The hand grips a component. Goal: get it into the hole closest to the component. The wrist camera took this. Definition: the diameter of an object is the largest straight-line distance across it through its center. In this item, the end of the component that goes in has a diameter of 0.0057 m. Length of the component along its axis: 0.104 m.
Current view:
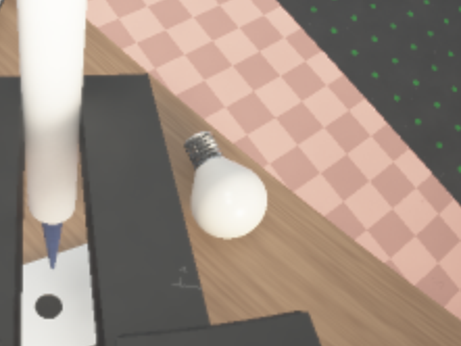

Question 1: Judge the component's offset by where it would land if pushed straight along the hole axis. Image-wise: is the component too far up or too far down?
Too far up

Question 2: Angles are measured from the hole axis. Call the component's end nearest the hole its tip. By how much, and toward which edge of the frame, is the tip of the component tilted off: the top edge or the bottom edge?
8.5° toward the bottom edge

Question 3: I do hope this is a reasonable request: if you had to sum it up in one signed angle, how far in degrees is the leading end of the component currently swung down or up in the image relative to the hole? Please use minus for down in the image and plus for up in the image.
-8.5°

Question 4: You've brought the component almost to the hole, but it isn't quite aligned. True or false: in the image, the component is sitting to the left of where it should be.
False

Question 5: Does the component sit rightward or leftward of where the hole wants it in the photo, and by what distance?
Rightward, 1.2 mm
